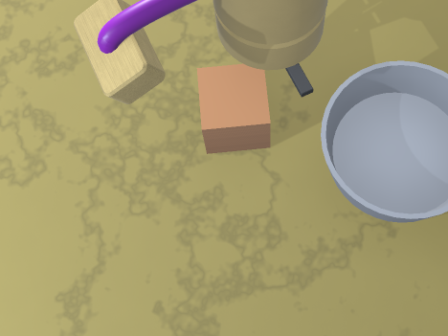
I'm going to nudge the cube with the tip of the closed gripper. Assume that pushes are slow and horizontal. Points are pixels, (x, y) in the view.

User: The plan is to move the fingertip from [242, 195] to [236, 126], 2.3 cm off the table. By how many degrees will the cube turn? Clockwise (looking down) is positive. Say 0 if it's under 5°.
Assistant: 0
